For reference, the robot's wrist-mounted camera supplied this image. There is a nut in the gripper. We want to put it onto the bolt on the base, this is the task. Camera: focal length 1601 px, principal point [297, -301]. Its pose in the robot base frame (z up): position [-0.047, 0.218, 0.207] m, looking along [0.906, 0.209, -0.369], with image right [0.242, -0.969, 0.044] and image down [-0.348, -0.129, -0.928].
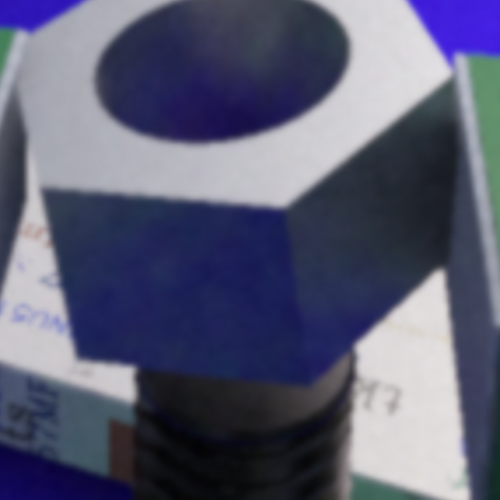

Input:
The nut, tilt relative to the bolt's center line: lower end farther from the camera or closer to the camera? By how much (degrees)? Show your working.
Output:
Lower end at [248, 228]
10 mm back along its center line: [233, 131]
If it were straight, that would be at [252, 129]
The difference has a component of 1.5 px closer to the camera
At about 7.64 px/mm, that's 1.5 / 7.64 = 0.2 mm
Its tail end leans asin(0.2 / 10) = 1° that way, so its lower end points farther from the camera
Final answer: 1° farther
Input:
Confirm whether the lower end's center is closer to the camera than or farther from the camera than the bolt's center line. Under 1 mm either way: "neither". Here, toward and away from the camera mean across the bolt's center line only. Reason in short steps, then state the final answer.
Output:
Lower end at [248, 228], bolt at [246, 347]
Gap along the axis ≈ 12.8 mm
Pushed straight on, it lands at [243, 347]
Its miss has a component of 0.1 px farther from the camera
Scale that way ≈ 8.62 px/mm
Offset = 0.1 / 8.62 = 0.0 mm
Final answer: neither
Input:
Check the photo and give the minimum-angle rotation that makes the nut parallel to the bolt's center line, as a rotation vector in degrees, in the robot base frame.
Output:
[8, 3, 0]
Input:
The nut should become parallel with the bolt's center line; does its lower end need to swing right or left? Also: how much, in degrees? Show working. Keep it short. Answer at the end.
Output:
Lower end at [248, 228]
10 mm back along its center line: [233, 131]
If it were straight, that would be at [252, 129]
The difference has a component of 18.8 px left
At about 12.31 px/mm, that's 18.8 / 12.31 = 1.5 mm
Its tail end leans asin(1.5 / 10) = 9° that way, so its lower end points right
Final answer: 9° left
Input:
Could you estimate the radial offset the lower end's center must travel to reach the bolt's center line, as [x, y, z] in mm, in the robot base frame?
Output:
[0.0, -0.2, 0.0]
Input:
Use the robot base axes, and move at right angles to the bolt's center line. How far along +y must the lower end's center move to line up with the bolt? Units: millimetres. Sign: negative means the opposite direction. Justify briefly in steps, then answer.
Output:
Move right ≈ 0.2 mm, along [0.24, -0.97, 0.00]
Move farther from the camera ≈ 0.0 mm, along [0.97, 0.24, 0.00]
y: 0.2 × -0.97 + 0.0 × 0.24 = -0.2 mm
Final answer: -0.2
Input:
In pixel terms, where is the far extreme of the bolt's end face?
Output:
[249, 274]
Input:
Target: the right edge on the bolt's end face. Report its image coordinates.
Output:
[350, 351]
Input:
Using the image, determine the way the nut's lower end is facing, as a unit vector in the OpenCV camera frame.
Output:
[0.11, 0.92, 0.39]
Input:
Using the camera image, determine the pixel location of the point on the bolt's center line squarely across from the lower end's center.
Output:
[251, 228]
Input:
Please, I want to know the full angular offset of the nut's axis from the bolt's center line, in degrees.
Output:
9
